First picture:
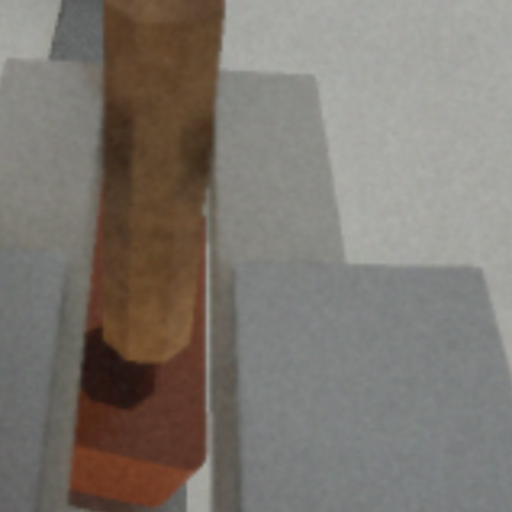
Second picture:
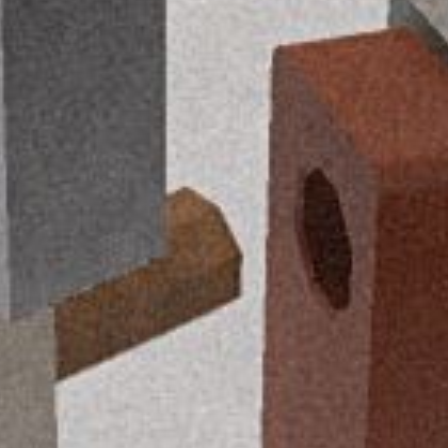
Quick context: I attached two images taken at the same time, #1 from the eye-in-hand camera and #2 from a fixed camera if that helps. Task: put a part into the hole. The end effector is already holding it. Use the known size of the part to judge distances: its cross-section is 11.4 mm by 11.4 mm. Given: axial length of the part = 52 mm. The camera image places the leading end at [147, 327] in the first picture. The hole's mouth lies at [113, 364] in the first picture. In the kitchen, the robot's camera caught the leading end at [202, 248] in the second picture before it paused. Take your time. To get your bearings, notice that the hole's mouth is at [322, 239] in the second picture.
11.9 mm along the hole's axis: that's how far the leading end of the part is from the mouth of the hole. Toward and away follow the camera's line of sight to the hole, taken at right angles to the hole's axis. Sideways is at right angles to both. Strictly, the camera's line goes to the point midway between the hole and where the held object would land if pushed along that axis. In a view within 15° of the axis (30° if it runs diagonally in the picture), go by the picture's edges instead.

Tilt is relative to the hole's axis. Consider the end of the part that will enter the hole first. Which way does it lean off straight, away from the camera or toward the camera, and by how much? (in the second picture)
Away from the camera, 17°

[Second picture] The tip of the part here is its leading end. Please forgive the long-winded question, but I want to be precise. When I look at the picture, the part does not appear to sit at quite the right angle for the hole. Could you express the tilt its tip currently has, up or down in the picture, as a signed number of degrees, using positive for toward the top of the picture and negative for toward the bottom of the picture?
+12°

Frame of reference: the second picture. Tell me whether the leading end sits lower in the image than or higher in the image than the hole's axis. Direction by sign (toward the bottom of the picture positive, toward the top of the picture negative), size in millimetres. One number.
-1.1

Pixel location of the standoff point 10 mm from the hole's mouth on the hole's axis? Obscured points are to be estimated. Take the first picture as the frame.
[139, 327]

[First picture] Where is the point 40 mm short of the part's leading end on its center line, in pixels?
[159, 89]

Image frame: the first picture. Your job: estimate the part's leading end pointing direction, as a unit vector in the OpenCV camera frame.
[-0.06, 0.79, 0.61]

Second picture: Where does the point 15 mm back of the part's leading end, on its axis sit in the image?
[76, 304]

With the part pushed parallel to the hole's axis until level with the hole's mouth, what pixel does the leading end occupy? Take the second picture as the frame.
[321, 227]

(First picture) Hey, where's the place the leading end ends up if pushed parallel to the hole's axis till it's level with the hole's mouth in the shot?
[115, 371]
